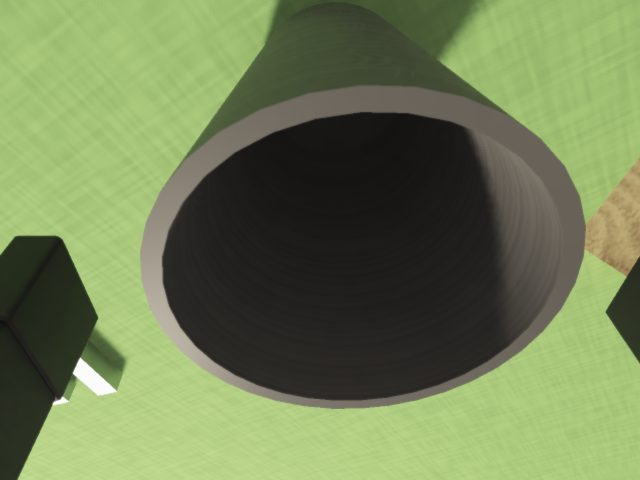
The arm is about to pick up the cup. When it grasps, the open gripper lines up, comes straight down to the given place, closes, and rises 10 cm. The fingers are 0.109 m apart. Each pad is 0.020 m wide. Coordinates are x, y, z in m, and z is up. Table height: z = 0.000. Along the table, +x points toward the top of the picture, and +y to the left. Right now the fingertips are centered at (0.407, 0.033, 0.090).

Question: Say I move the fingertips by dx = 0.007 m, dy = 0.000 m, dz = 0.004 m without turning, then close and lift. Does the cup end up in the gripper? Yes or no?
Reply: Yes

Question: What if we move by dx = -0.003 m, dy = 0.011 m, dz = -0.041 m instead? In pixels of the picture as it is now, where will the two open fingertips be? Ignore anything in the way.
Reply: (100, 181) and (499, 179)
